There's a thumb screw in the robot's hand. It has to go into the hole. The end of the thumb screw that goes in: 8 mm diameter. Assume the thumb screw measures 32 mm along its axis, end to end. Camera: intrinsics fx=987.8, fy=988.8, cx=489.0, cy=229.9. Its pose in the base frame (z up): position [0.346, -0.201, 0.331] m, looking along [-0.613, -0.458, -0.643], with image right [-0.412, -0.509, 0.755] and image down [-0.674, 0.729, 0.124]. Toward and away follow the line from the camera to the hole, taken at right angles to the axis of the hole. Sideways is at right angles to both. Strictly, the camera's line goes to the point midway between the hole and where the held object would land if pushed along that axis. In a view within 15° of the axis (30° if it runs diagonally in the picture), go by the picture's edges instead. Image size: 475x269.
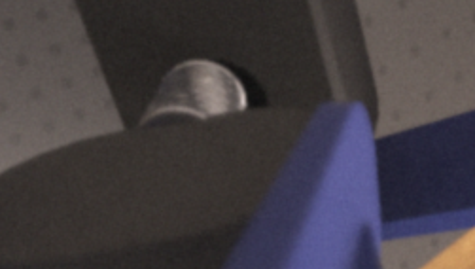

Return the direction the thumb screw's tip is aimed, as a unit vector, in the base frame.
[-0.16, -0.72, -0.68]
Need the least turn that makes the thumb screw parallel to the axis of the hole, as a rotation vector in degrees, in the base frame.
[-6, 1, 1]
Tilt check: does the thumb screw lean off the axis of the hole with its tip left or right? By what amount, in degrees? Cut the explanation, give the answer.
3 deg left
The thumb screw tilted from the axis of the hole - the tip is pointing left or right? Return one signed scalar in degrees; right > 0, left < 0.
-3
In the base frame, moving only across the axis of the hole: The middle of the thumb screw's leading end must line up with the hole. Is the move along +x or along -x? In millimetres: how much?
1.6 mm -x
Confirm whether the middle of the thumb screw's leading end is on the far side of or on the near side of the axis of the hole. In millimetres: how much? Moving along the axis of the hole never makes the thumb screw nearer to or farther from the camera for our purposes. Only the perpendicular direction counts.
0.5 mm to the near side
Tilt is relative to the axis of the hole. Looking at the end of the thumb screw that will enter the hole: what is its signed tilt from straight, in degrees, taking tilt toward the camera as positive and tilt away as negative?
-5°
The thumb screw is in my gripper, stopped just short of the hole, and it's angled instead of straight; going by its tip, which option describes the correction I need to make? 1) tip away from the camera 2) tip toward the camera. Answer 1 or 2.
2
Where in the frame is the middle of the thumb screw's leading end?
(203, 98)
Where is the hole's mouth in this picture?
(219, 105)
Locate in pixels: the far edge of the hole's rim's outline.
(199, 139)
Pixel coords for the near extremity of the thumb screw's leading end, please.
(222, 66)
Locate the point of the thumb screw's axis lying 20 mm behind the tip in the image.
(159, 197)
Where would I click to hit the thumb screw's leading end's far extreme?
(185, 129)
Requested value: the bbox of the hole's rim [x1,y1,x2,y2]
[172, 61, 266, 147]
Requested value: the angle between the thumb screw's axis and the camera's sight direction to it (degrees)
25
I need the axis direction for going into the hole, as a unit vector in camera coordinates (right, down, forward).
[0.02, -0.54, 0.84]
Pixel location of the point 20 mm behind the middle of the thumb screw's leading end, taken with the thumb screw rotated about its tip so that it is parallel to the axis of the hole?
(136, 207)
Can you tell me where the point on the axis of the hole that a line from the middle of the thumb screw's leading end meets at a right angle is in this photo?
(216, 111)
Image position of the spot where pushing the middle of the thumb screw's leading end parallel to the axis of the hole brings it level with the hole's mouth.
(207, 92)
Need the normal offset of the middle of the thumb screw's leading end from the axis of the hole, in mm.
1.7
